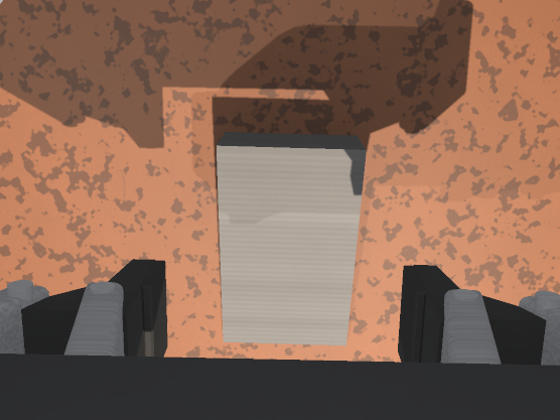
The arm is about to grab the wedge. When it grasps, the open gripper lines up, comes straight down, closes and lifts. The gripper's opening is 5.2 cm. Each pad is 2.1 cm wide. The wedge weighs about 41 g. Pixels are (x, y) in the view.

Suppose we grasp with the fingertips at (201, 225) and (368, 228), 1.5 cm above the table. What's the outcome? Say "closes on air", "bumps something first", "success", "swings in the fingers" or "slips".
success
